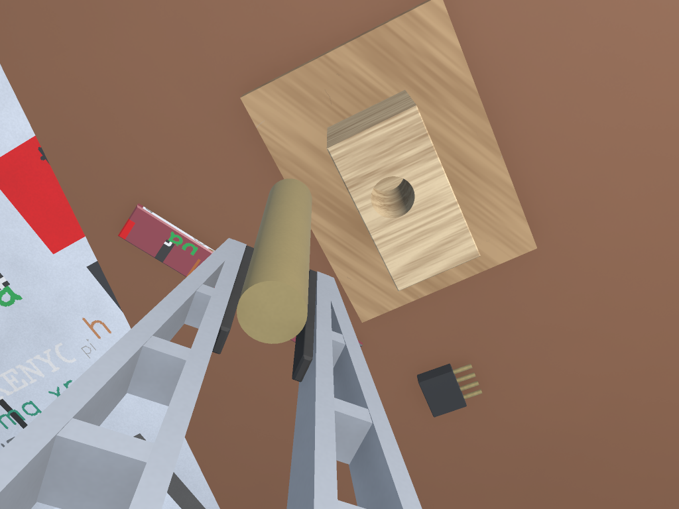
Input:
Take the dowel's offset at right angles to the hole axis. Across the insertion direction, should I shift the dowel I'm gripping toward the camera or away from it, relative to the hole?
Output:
I should shift it away from the camera.
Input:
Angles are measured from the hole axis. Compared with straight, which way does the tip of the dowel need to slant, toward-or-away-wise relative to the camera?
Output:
Toward the camera
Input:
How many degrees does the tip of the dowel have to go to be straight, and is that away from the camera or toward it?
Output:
2°, toward the camera
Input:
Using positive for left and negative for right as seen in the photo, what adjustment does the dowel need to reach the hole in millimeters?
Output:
-33.5 mm
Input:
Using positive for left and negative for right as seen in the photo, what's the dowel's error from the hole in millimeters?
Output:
+33.5 mm
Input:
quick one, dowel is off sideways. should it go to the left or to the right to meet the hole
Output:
to the right
